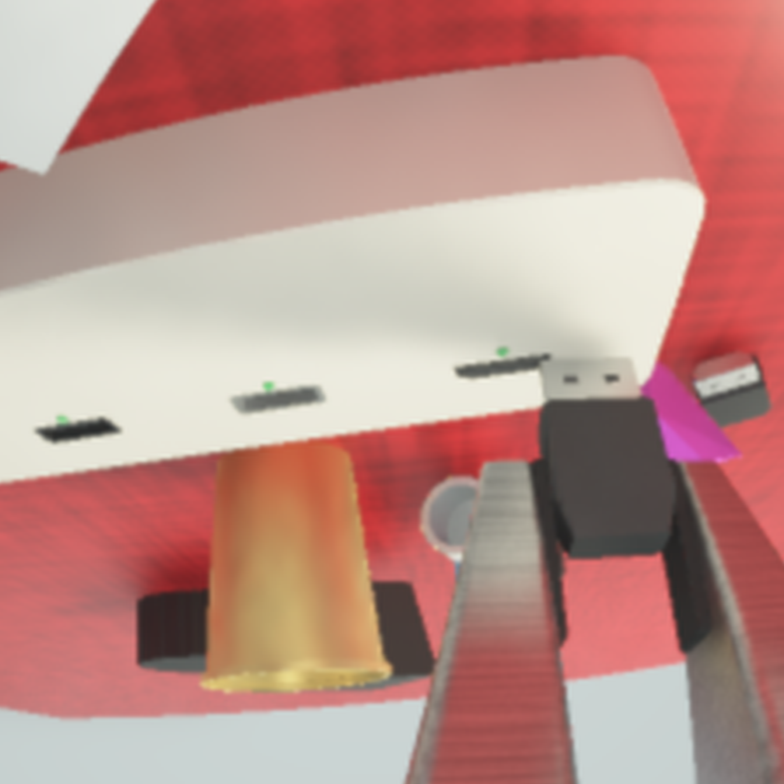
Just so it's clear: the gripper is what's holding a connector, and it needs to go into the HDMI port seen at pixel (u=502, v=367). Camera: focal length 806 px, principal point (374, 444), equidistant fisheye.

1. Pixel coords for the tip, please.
(584, 367)
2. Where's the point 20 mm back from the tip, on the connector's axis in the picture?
(606, 479)
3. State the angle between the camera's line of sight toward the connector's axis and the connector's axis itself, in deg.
50.9
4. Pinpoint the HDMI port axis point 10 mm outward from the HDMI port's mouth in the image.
(512, 428)
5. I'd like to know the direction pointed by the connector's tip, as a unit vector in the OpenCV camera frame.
[0.00, -0.82, 0.58]
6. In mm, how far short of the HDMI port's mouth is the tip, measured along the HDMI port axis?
1.7 mm
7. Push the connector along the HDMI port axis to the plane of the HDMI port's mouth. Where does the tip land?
(582, 357)
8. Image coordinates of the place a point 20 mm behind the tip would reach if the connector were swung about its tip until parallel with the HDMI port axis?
(610, 492)
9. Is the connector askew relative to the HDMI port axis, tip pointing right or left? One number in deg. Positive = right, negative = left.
1.1
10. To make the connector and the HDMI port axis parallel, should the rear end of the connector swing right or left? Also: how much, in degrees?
1.1° right
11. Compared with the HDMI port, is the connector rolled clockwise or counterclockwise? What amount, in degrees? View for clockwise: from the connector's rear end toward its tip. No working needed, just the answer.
5.0° clockwise
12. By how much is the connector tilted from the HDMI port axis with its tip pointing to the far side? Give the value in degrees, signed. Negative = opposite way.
13.4
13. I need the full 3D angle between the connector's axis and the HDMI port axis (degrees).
13.4
